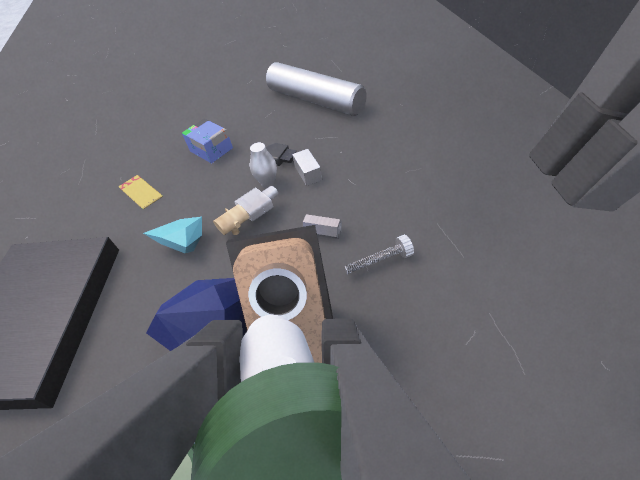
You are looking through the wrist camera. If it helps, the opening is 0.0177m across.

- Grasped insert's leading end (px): (270, 335)
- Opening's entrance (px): (277, 295)
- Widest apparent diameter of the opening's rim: 42 px
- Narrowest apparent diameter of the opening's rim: 38 px
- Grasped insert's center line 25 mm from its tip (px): (280, 380)
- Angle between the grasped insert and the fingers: 19°
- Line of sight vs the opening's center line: 25°
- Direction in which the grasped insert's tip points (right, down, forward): [-0.23, -0.27, 0.94]
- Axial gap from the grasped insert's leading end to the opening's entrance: 32 mm
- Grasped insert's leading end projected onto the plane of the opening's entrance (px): (277, 295)
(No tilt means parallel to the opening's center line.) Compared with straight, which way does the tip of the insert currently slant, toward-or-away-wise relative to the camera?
Away from the camera
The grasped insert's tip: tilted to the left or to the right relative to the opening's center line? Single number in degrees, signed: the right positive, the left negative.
-11
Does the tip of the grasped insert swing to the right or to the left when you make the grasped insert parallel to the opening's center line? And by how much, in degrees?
Right, 11°
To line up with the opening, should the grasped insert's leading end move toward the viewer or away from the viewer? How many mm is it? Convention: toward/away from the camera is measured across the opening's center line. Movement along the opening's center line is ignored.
0 mm
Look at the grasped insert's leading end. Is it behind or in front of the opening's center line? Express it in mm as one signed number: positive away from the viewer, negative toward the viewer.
0
